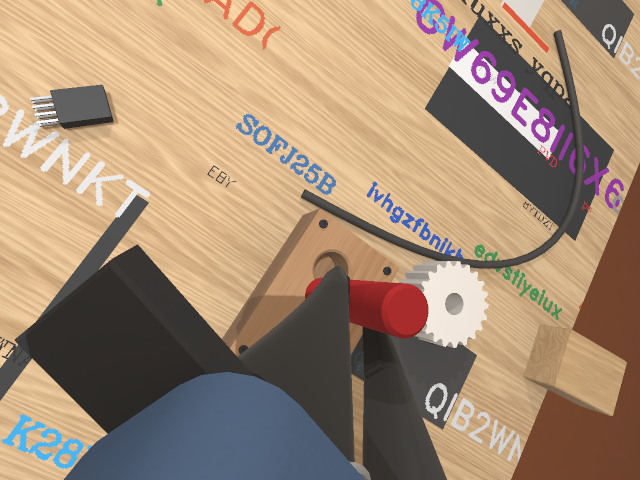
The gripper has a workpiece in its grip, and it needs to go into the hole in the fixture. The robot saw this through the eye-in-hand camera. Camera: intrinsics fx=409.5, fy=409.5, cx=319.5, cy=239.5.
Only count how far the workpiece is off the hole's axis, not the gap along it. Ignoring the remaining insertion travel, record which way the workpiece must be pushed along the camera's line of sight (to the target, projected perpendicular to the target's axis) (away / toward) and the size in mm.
Away, 13.1 mm

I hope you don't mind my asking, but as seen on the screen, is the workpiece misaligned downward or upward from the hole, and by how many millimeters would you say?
Downward, 11.6 mm

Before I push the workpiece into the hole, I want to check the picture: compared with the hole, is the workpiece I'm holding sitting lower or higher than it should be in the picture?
lower
